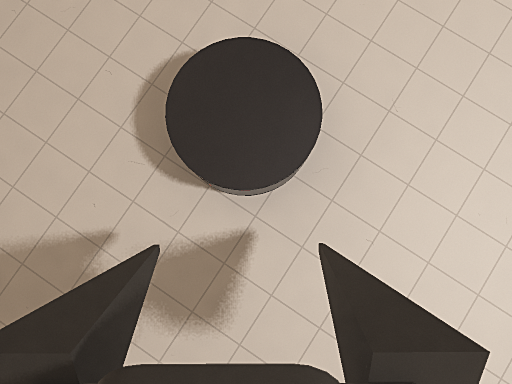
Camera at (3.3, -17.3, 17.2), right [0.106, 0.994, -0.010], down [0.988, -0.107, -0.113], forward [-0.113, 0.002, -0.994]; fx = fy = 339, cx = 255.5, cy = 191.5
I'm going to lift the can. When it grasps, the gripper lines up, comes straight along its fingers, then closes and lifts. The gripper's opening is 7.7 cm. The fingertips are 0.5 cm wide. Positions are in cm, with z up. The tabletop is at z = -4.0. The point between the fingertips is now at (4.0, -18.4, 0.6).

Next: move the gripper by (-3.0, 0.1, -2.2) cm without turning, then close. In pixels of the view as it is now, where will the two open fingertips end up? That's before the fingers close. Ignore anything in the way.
(168, 190) and (306, 189)

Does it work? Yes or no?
No
